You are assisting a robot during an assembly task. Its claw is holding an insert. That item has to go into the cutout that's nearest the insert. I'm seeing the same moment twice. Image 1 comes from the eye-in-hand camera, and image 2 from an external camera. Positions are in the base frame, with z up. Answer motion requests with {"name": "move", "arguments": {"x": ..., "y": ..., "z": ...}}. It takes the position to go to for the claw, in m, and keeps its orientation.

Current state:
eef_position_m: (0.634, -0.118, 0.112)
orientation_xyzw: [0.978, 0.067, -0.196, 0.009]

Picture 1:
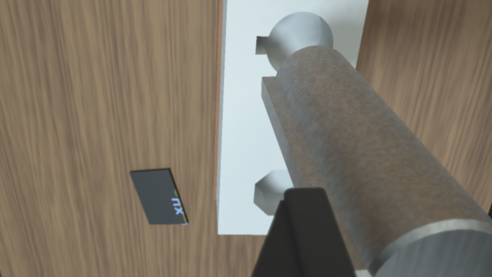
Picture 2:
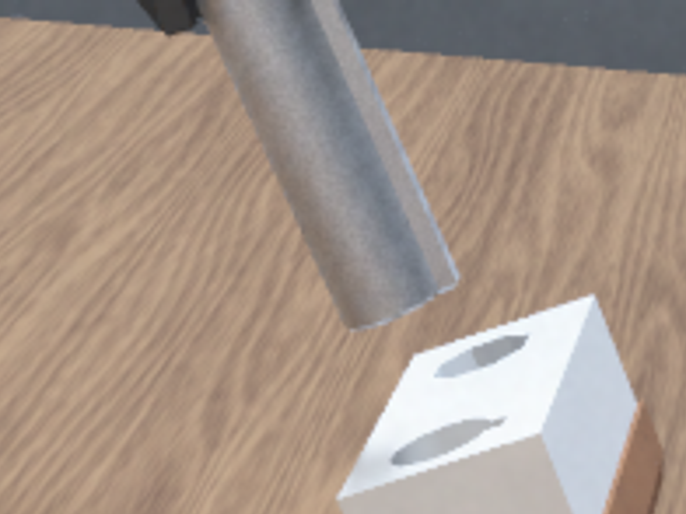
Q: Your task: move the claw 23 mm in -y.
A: {"name": "move", "arguments": {"x": 0.634, "y": -0.141, "z": 0.112}}

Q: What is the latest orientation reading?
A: [0.978, 0.067, -0.196, 0.009]
